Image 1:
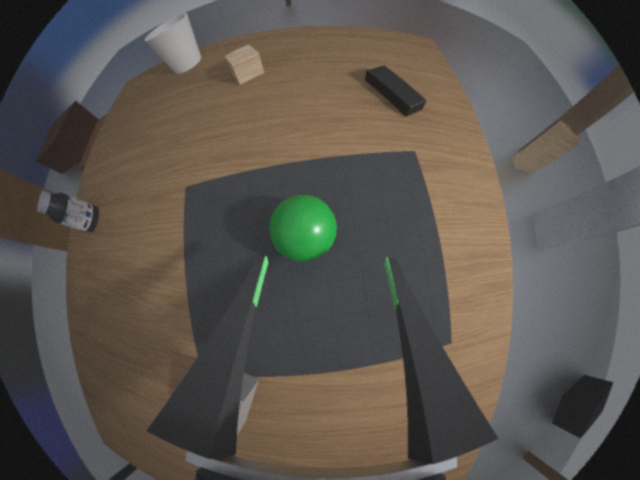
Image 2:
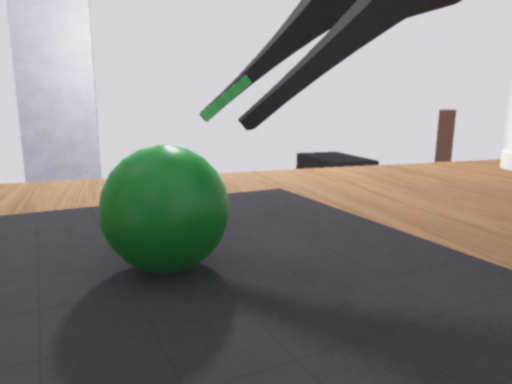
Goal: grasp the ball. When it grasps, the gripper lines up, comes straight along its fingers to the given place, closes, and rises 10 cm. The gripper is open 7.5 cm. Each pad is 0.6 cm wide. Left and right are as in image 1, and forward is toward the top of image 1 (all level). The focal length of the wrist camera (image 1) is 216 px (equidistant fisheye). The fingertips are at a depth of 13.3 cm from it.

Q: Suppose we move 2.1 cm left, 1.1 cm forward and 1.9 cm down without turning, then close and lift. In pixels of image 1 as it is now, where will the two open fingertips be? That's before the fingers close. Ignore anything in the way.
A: (248, 245) and (349, 247)

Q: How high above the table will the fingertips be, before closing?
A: 4.3 cm

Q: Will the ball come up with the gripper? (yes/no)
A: no

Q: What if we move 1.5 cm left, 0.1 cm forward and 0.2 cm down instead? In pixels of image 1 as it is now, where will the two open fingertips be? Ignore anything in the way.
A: (247, 257) and (362, 259)

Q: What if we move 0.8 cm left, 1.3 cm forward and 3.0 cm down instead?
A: (268, 246) and (364, 247)

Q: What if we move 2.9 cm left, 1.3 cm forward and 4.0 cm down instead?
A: (247, 247) and (336, 249)

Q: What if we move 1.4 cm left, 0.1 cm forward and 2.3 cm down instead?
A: (257, 260) and (358, 262)
